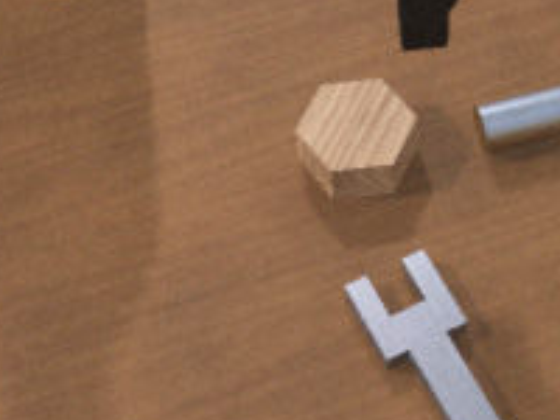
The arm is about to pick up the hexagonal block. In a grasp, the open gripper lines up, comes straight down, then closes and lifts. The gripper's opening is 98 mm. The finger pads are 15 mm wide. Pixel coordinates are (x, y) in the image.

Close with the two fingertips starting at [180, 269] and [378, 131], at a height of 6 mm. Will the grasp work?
No
